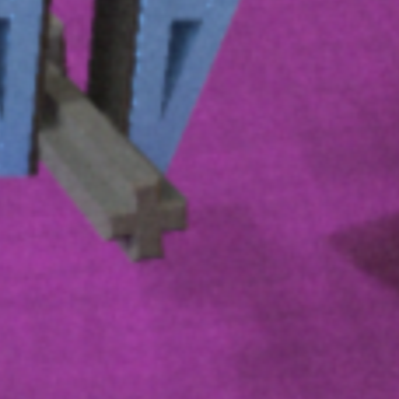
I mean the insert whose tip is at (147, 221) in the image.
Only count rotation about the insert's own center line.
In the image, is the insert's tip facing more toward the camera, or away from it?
Toward

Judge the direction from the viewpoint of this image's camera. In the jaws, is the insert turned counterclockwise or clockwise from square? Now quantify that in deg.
Counterclockwise, 9 degrees

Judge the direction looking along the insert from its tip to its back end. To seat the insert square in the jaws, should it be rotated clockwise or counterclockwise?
Clockwise
